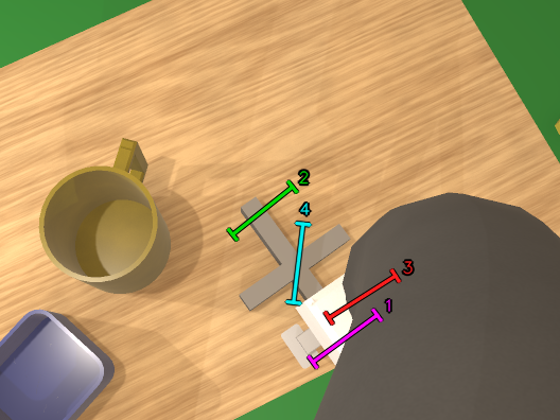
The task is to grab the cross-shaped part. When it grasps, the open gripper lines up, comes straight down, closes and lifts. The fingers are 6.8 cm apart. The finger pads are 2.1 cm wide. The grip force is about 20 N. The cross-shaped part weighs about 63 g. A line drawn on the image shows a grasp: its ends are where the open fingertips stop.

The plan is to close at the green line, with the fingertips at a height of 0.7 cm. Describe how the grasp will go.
It's held firmly, and lifts cleanly.
